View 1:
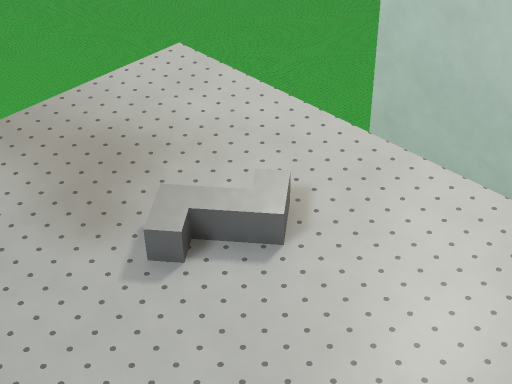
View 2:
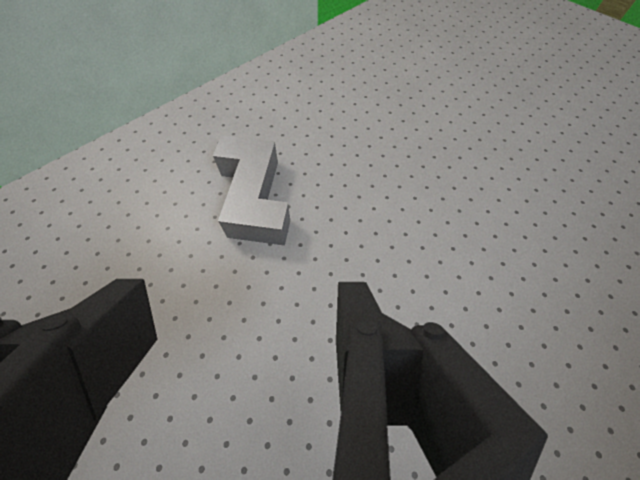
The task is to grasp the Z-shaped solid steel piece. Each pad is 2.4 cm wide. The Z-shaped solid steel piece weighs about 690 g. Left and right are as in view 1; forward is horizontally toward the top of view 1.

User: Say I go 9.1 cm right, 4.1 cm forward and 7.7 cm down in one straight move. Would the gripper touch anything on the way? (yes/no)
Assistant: no
